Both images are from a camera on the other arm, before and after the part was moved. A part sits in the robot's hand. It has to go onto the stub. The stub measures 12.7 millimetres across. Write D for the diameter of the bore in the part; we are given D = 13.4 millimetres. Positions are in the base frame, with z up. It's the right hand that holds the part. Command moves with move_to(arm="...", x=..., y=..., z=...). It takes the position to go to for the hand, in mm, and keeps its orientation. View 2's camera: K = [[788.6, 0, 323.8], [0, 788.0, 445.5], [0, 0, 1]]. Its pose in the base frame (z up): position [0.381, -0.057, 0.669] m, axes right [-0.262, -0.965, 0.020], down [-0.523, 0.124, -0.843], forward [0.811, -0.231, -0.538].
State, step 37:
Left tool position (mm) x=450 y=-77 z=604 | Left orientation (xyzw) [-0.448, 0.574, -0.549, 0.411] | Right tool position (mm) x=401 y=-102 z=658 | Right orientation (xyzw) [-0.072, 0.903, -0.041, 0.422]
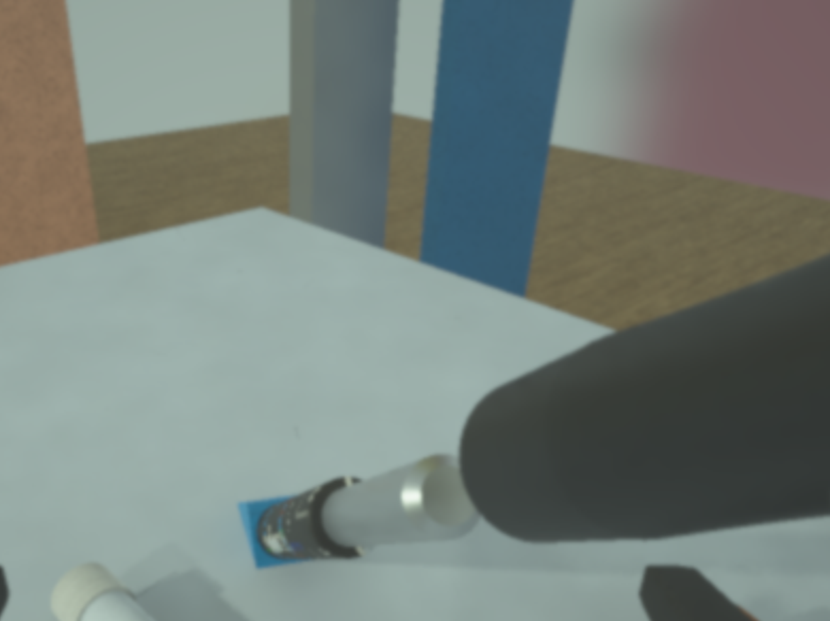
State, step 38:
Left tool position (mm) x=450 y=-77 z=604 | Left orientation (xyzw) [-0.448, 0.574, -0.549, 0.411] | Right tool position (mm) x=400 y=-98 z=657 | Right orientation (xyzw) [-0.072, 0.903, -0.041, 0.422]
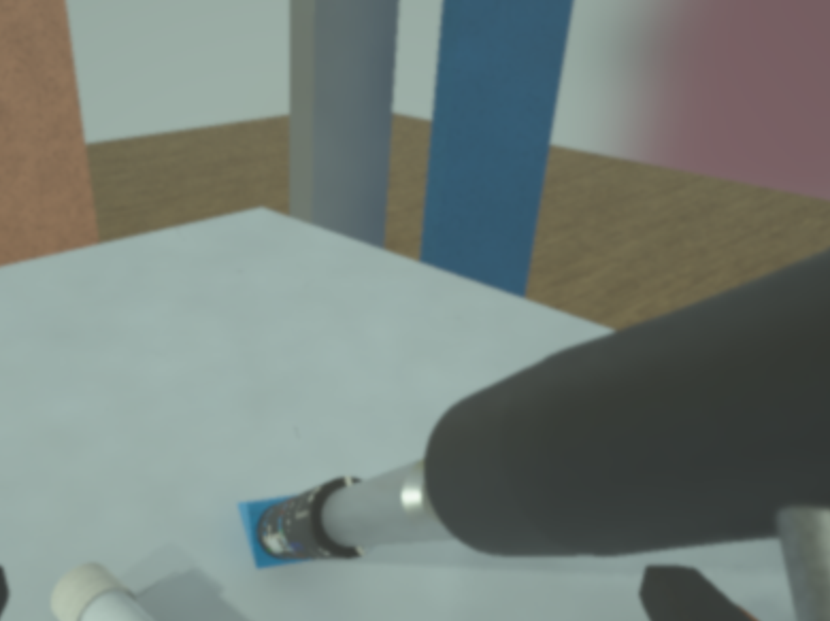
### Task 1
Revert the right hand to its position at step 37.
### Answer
move_to(arm="right", x=401, y=-102, z=658)
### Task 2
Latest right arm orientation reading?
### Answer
[-0.072, 0.903, -0.041, 0.422]
